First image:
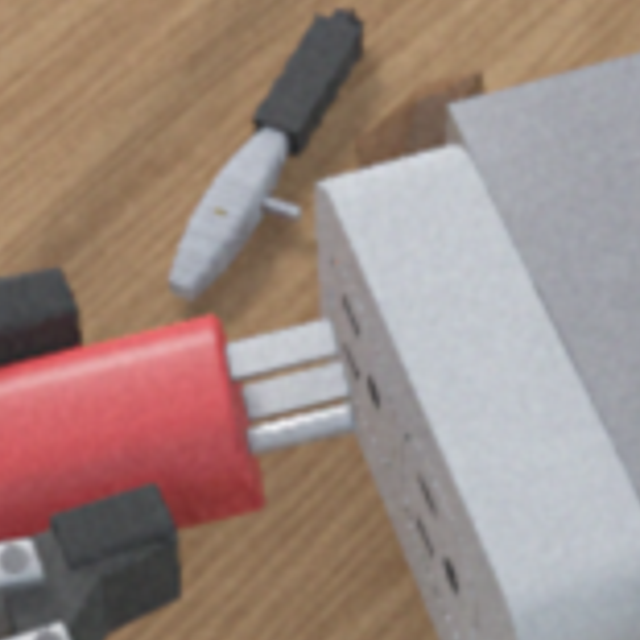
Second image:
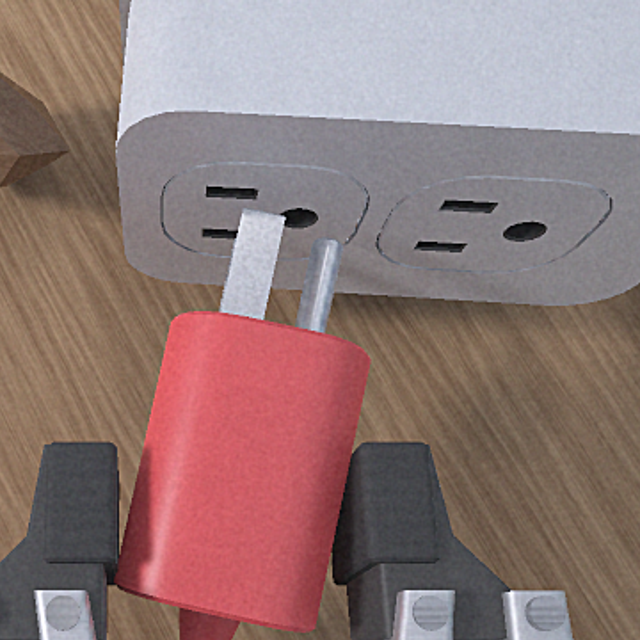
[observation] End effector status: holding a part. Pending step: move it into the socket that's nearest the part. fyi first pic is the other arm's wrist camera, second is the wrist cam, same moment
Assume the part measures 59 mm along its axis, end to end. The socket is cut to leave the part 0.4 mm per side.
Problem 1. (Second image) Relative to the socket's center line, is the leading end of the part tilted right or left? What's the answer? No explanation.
Right
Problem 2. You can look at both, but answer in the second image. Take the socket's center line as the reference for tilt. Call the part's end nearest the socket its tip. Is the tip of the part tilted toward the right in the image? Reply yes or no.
yes
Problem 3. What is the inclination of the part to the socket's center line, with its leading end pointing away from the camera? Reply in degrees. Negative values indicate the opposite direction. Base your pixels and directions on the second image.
-7
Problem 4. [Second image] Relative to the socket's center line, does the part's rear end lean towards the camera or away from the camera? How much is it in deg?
7° away
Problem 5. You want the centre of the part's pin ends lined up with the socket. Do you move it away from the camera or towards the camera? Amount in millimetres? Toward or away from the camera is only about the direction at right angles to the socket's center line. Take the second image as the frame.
1.5 mm away
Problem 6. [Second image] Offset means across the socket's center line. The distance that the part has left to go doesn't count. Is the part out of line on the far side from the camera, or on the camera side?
On the camera side, 1.5 mm.
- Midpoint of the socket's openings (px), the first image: x=361, y=364
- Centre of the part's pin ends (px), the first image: x=347, y=386
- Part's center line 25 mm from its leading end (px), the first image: x=194, y=424
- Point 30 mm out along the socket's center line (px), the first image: x=182, y=416
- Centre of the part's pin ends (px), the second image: x=291, y=234
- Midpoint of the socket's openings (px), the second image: x=260, y=216
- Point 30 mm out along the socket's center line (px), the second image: x=250, y=397
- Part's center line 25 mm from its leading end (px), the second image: x=257, y=391
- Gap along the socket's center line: 3.9 mm
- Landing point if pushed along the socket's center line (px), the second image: x=292, y=211
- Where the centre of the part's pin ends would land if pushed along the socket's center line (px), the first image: x=371, y=379
